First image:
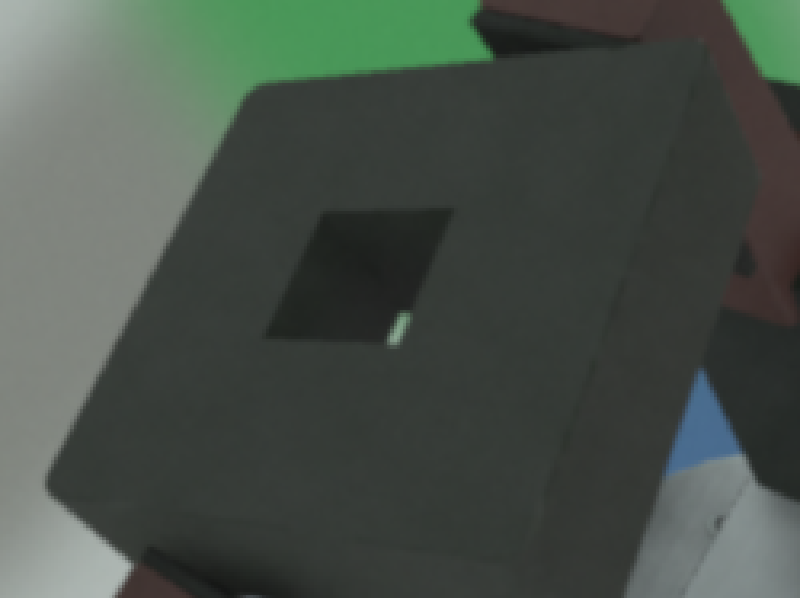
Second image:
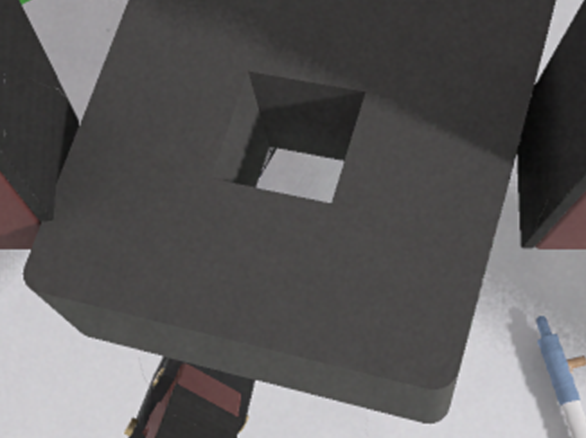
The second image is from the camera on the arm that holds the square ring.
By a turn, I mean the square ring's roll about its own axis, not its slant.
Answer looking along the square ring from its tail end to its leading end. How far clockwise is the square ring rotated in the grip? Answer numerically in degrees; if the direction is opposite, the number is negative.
17

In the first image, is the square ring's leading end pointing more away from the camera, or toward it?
Toward

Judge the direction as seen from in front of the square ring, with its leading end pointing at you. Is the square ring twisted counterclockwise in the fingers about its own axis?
Yes
